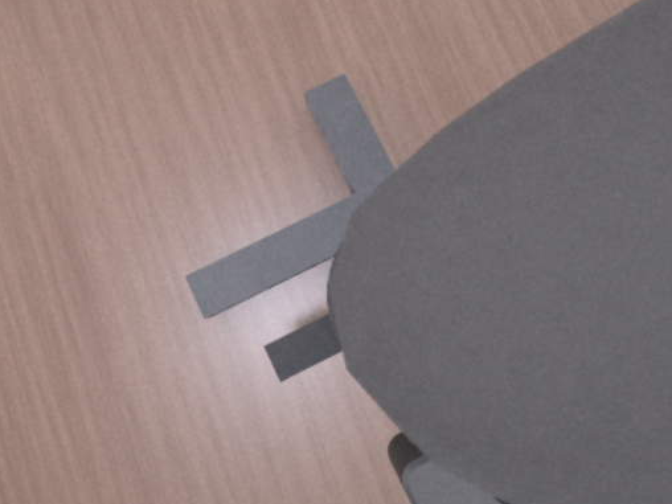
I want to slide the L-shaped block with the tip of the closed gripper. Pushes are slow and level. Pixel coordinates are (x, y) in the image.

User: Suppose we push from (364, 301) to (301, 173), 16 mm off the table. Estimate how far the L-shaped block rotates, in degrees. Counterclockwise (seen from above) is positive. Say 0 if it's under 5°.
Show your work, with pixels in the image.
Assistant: In the image, it goes mostly up.
The center of mass is at (318, 208).
The push's line passes through the center of mass.
Pushing up, through the center of mass, slides it with almost no turn.
Answer: 0
